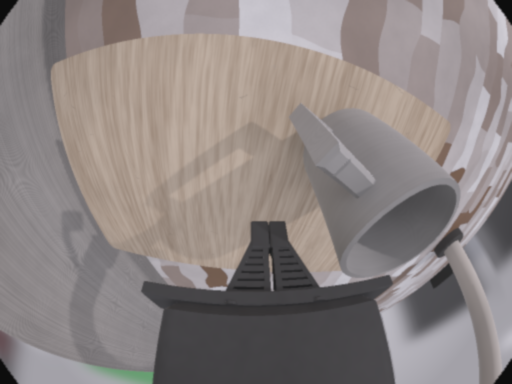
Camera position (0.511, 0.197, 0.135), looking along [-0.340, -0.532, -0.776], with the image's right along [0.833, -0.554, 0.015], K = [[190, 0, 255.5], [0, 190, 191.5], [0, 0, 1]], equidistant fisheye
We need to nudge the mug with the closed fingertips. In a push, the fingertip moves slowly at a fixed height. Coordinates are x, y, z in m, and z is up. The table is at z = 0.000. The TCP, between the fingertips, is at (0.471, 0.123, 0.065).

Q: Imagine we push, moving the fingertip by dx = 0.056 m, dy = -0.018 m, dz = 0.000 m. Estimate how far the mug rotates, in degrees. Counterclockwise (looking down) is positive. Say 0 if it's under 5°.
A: 0

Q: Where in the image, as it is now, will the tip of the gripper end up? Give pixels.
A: (365, 203)

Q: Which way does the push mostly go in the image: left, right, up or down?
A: right

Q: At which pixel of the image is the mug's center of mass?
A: (364, 176)

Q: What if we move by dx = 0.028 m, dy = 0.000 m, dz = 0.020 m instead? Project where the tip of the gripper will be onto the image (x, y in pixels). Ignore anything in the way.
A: (322, 235)

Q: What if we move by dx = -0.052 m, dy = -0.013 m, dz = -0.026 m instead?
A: (220, 233)
